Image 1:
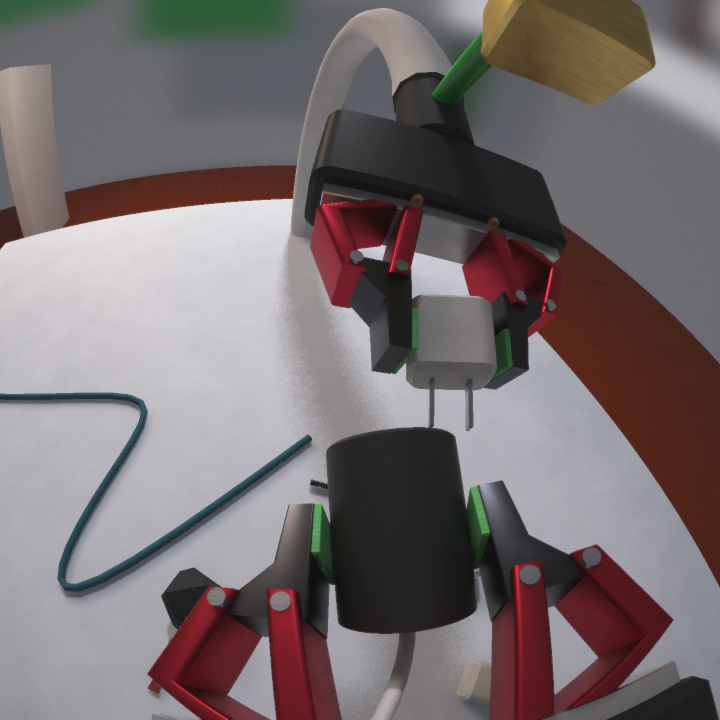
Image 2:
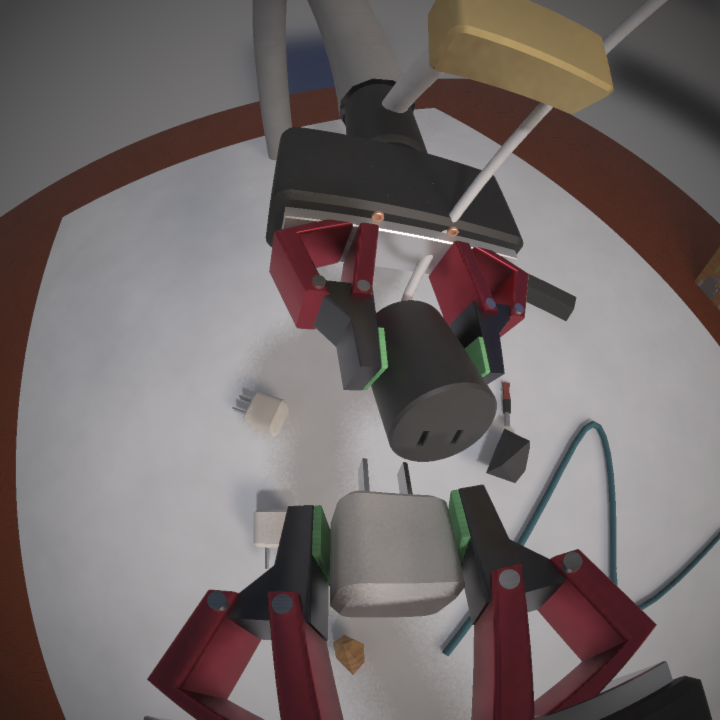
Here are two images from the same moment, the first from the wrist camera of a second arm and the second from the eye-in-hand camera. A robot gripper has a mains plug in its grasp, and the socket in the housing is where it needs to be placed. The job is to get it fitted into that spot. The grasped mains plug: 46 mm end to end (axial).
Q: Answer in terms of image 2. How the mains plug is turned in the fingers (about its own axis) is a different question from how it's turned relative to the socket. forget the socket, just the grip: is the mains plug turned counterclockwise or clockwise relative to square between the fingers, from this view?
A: clockwise

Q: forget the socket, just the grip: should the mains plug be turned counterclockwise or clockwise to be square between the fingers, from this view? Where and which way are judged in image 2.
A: counterclockwise

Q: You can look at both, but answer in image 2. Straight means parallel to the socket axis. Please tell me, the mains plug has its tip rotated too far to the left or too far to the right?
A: Too far to the right.

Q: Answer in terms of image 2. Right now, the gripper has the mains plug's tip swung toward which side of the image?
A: Right

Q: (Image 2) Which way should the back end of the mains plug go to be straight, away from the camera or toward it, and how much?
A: Away from the camera, 7 degrees.

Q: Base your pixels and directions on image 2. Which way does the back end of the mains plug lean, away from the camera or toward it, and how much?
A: Toward the camera, 7 degrees.

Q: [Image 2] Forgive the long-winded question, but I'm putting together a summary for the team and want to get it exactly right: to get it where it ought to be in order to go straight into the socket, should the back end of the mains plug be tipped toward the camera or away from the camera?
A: Away

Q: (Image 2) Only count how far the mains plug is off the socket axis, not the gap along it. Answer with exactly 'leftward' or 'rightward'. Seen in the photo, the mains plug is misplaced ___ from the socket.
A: leftward

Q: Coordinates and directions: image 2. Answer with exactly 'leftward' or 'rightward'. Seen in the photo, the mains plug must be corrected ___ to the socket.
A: rightward
